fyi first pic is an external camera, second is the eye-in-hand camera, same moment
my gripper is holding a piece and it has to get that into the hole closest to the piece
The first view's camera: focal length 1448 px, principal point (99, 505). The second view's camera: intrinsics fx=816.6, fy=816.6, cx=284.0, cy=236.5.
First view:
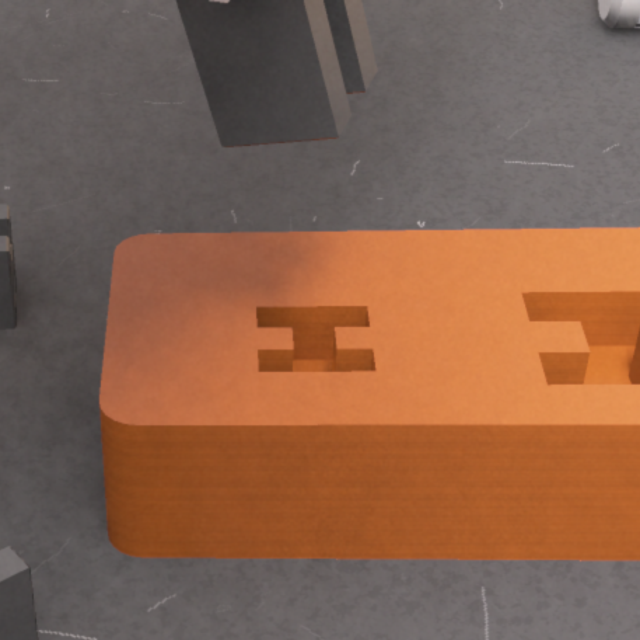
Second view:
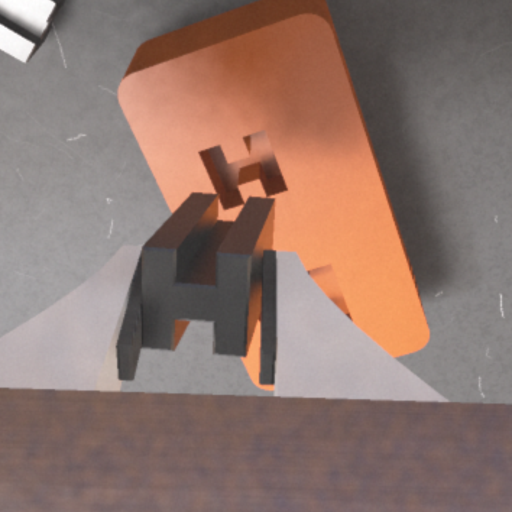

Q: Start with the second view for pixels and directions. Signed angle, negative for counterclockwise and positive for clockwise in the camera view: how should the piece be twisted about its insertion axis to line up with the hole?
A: -22°
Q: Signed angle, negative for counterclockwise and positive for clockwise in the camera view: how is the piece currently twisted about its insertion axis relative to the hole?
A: 22°
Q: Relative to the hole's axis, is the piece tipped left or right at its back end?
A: Left
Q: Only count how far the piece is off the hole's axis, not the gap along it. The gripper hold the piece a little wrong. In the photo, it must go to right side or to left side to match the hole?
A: Right side
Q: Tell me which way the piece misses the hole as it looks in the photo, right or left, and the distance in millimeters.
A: Left, 1 millimeter
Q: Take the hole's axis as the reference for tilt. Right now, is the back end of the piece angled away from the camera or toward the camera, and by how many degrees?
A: Toward the camera, 15 degrees
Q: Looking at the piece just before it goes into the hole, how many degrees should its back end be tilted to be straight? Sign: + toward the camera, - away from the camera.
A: -15°
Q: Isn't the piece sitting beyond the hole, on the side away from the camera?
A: No
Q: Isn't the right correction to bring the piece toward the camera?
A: No
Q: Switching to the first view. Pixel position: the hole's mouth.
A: (314, 338)
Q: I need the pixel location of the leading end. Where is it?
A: (300, 111)
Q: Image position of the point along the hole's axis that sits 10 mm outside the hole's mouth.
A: (317, 279)
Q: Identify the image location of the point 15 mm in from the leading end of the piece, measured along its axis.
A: (271, 4)
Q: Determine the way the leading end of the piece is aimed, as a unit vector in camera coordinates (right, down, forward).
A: [0.33, 0.73, 0.61]
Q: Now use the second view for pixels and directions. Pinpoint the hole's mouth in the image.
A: (243, 171)
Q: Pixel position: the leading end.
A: (232, 234)
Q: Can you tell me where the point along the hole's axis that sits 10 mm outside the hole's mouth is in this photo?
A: (242, 190)
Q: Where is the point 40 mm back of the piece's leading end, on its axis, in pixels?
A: (195, 302)
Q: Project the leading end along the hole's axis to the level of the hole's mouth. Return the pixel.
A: (239, 158)
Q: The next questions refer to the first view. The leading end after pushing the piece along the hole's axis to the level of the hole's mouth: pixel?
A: (290, 337)
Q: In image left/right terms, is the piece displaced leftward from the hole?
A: Yes
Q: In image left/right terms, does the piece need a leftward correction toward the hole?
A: No
